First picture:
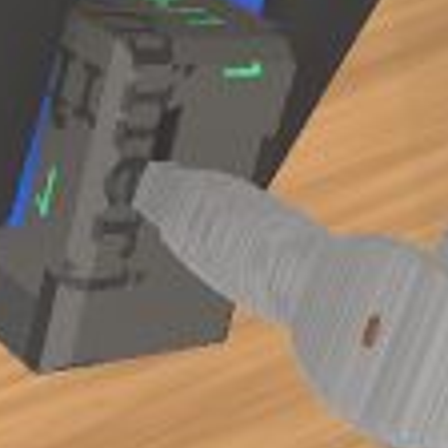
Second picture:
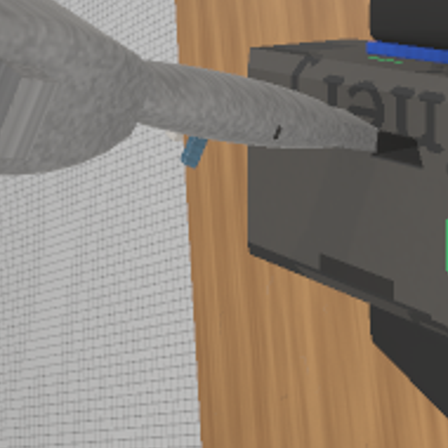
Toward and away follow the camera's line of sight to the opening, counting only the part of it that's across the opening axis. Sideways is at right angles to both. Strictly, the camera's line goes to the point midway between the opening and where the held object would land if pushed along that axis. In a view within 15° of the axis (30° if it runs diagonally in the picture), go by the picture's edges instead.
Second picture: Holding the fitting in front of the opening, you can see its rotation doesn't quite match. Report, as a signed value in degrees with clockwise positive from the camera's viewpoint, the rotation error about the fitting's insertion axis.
+17 degrees

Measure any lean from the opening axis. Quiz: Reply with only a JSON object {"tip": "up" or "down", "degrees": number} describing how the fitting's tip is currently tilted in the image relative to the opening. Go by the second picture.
{"tip": "down", "degrees": 10}

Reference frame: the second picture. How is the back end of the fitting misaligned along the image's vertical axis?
Tilted up

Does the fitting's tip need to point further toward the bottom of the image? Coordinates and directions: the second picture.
No

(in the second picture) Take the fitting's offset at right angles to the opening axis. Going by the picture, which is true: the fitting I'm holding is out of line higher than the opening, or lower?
higher

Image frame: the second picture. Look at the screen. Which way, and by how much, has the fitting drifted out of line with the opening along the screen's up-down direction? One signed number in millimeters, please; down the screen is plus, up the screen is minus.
-2 mm

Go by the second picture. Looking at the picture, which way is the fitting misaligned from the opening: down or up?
Up

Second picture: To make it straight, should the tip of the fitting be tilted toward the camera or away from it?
The tip should be tilted 13° toward the camera.

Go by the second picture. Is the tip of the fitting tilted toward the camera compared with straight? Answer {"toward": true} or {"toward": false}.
{"toward": false}

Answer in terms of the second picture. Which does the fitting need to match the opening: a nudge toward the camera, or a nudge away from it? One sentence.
It needs a nudge toward the camera.
